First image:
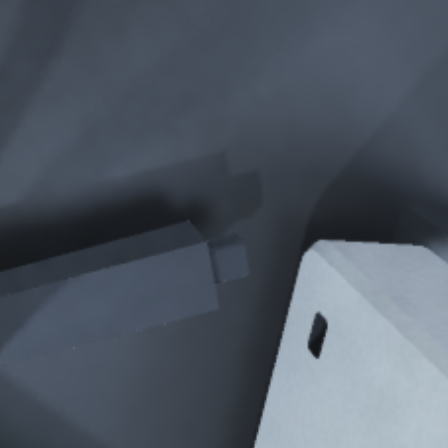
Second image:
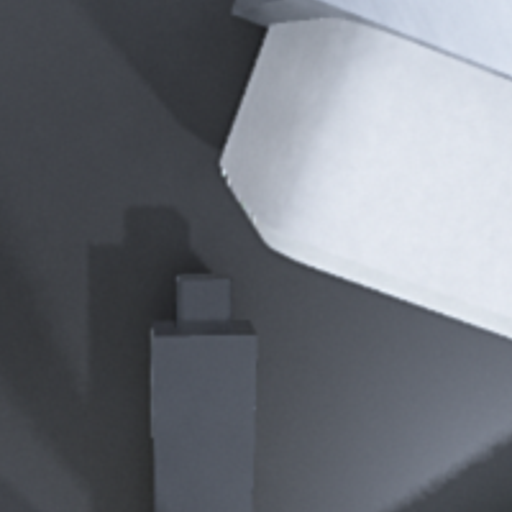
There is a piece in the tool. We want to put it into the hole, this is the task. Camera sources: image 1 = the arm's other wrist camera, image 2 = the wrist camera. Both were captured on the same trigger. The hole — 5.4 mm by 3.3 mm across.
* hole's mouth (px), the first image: [317, 335]
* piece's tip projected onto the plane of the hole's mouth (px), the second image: [238, 186]
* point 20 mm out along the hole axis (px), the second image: [241, 432]
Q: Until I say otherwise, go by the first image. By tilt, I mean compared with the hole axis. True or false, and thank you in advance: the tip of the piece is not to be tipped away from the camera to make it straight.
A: False
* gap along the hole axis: 8.6 mm
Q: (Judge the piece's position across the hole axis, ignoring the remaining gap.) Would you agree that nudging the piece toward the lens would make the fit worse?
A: No
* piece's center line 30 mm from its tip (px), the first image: [5, 317]
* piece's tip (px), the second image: [204, 276]
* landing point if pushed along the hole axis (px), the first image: [312, 258]
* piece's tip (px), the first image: [242, 253]
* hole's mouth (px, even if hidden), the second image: [327, 224]
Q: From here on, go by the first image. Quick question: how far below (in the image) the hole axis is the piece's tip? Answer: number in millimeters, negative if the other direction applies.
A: -9.2
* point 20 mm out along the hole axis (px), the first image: [151, 325]
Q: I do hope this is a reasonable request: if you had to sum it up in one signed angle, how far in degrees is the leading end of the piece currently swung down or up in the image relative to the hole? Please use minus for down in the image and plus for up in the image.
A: +19°
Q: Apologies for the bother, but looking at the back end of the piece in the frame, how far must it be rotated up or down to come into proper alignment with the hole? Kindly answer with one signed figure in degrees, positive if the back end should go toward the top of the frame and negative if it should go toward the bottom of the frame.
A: +19°
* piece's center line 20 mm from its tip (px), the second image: [201, 479]
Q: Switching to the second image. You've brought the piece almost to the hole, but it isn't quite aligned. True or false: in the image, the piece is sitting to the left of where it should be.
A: True
